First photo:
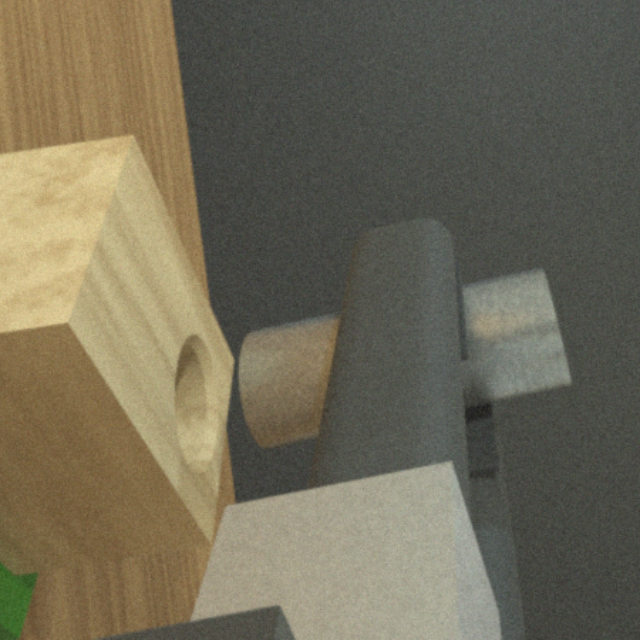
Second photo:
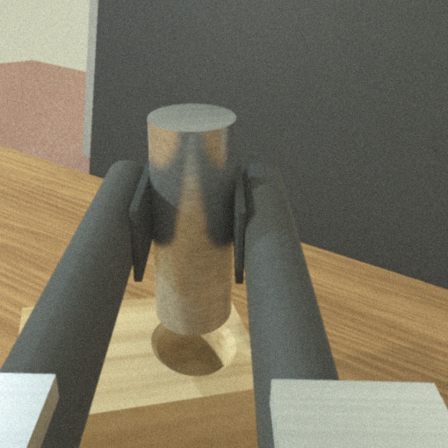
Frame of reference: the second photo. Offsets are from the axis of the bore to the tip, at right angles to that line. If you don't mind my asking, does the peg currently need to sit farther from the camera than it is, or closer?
farther
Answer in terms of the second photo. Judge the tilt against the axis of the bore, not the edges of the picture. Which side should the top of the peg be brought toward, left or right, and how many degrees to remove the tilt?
Right, 7°
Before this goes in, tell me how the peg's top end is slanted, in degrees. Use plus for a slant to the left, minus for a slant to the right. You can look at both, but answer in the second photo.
+7°
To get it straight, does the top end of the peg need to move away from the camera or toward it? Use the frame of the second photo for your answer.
Away
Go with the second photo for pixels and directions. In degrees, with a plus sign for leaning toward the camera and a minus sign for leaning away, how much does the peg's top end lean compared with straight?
+4°
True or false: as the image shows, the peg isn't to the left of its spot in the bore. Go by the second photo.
False
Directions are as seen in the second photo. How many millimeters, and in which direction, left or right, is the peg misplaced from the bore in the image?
1.7 mm, left
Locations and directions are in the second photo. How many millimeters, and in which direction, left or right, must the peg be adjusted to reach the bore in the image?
1.7 mm, right
